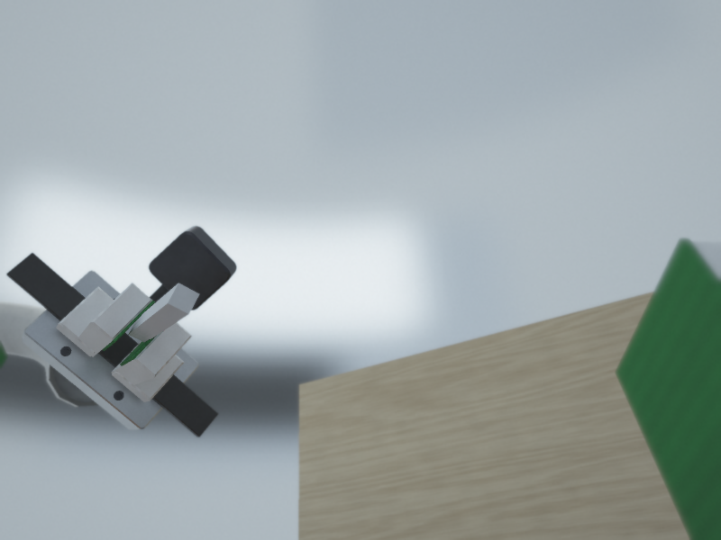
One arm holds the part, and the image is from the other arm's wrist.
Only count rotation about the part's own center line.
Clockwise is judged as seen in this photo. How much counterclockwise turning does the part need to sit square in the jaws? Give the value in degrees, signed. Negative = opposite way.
-15

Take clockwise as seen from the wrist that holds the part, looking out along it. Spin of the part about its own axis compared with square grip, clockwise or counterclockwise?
Clockwise

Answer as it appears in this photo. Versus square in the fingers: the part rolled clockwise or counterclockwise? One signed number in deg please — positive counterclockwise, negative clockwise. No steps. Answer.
15

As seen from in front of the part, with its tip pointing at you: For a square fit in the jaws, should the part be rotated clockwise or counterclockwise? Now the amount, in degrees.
Clockwise, 15°
